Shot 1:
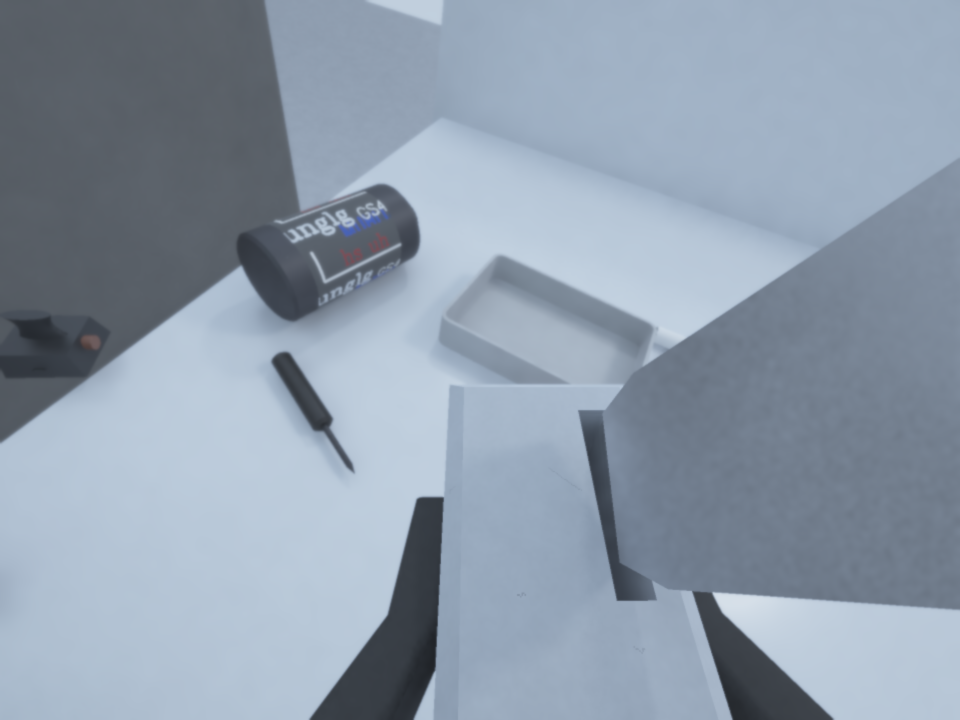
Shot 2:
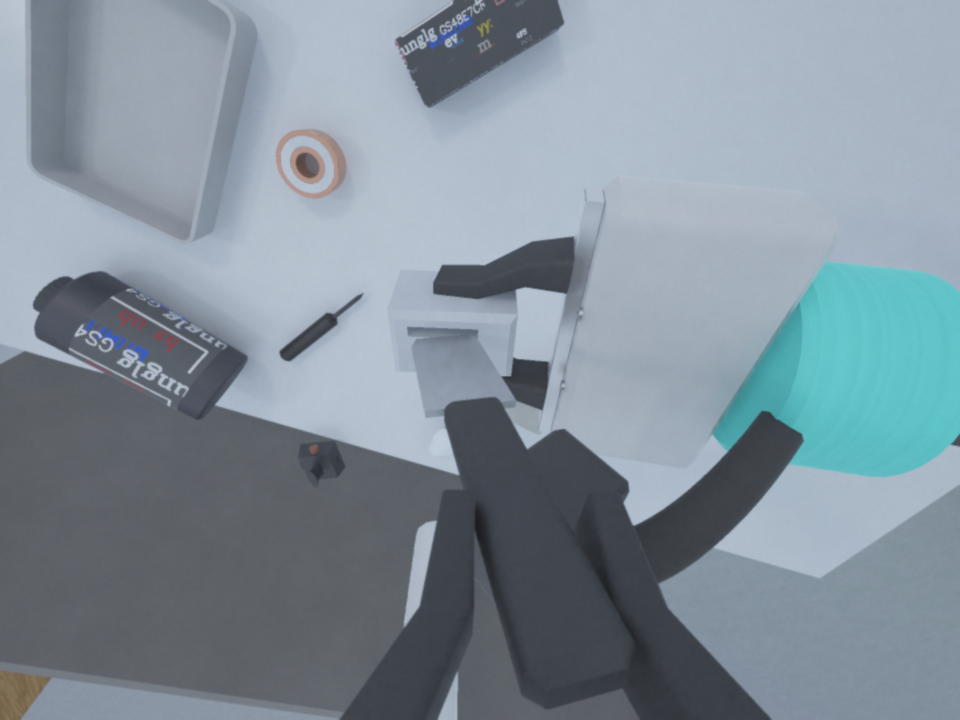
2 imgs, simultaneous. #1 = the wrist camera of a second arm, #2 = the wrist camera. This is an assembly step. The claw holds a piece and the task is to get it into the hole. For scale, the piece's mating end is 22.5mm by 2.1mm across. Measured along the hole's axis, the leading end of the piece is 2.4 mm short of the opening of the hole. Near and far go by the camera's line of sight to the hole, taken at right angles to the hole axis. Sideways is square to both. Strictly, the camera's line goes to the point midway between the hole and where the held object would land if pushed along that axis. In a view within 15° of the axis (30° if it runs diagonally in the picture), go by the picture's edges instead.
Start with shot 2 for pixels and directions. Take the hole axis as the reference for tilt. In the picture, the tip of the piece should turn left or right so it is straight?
right
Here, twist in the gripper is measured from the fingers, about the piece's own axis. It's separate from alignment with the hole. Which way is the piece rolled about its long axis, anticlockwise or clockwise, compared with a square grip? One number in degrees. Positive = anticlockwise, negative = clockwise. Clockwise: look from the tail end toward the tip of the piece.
2
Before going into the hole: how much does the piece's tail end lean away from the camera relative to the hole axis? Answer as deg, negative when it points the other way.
-18
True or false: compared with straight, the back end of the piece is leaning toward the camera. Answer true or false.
true
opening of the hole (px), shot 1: (611, 490)
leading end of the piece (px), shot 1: (614, 482)
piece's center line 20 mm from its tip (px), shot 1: (754, 439)
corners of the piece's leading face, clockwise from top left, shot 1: (602, 413), (609, 414), (627, 562), (619, 562)
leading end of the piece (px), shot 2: (442, 338)
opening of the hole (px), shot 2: (442, 333)
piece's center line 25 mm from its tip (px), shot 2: (454, 368)
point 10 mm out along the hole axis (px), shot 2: (440, 351)
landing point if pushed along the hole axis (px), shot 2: (442, 333)
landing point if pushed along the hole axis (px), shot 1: (609, 490)
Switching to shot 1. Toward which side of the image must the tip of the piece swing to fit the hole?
Right
